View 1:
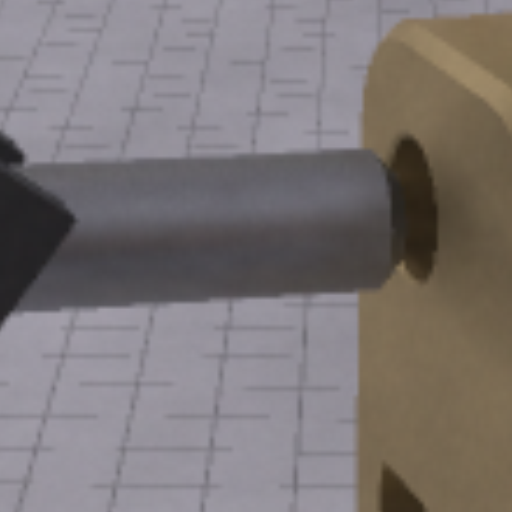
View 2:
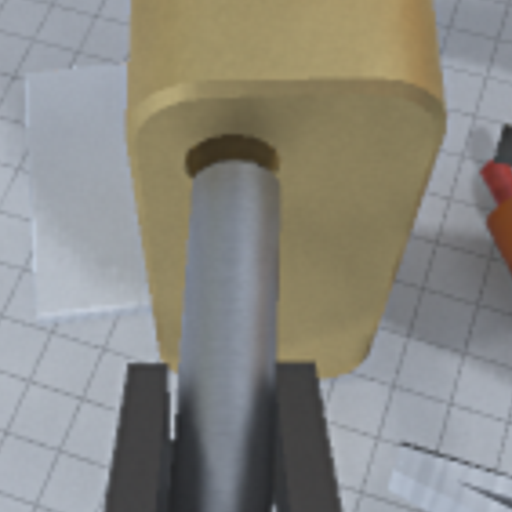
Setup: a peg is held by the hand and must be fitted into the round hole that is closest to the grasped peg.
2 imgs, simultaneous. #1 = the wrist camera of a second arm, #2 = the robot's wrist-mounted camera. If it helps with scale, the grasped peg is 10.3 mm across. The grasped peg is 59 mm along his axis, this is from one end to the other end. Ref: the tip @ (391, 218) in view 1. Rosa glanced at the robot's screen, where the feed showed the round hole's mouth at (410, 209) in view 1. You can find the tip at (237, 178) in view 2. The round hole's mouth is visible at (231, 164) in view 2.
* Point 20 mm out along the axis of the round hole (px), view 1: (142, 234)
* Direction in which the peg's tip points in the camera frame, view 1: [0.95, -0.07, 0.32]
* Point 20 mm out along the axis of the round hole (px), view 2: (234, 321)
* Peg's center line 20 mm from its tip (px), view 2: (229, 334)
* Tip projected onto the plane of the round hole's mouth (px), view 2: (236, 166)
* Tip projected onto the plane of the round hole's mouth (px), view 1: (412, 216)
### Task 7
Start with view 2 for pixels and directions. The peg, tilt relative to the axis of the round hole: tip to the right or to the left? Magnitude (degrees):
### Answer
Right, 3 degrees
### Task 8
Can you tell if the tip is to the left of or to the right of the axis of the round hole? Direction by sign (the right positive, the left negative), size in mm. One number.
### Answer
0.6
